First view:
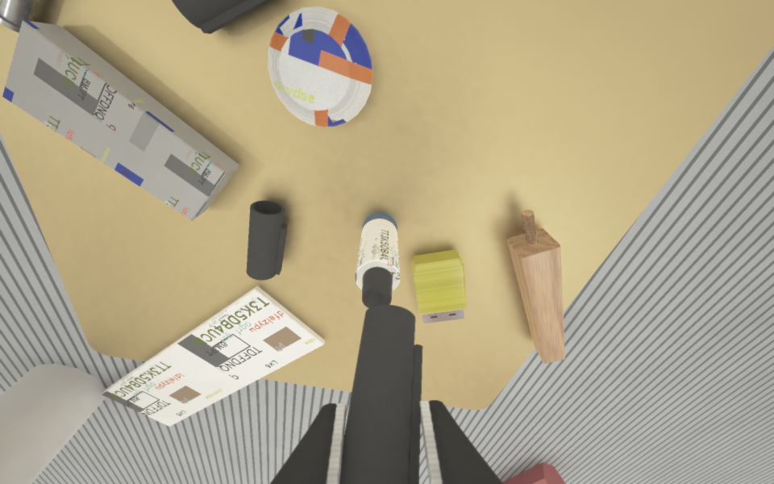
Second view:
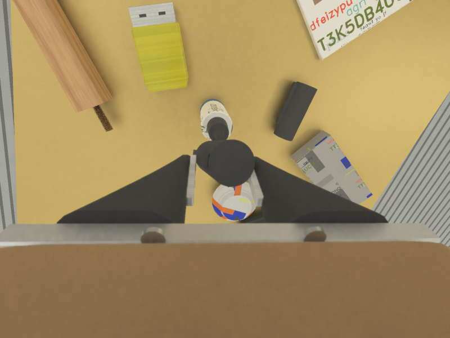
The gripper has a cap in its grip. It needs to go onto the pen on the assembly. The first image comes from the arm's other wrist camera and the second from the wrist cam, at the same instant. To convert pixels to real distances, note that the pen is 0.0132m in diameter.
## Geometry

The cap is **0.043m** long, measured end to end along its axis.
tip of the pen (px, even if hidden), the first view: (376, 315)
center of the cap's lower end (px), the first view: (390, 316)
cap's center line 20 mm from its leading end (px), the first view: (383, 381)
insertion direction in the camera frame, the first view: [0.00, -0.50, 0.87]
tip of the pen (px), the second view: (220, 137)
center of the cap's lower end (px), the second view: (211, 156)
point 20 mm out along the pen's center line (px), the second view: (223, 150)
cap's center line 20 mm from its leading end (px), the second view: (218, 159)
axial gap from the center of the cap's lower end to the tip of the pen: 8 mm
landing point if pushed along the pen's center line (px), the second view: (210, 151)
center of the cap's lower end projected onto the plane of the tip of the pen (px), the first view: (390, 298)

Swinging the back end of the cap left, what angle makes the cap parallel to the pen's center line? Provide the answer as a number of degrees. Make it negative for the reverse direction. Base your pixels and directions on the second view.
10.7

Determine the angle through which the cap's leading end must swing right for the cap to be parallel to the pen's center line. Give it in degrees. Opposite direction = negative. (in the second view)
10.7

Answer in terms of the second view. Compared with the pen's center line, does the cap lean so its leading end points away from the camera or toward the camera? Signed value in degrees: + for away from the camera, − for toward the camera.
17.2

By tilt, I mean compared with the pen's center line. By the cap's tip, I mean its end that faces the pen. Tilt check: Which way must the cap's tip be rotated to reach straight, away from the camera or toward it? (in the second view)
The tip must be rotated 17.2° toward the camera.

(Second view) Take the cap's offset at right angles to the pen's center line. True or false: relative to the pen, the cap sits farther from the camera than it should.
True

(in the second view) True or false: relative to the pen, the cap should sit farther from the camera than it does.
False

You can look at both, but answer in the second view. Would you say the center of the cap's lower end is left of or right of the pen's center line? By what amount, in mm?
7 mm left

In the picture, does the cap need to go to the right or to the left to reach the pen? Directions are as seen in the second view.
It needs to go to the right.

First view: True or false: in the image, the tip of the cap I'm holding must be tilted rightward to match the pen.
False

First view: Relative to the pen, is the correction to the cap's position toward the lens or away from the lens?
Away from the lens

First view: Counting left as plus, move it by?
5 mm

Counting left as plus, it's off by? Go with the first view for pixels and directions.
-5 mm
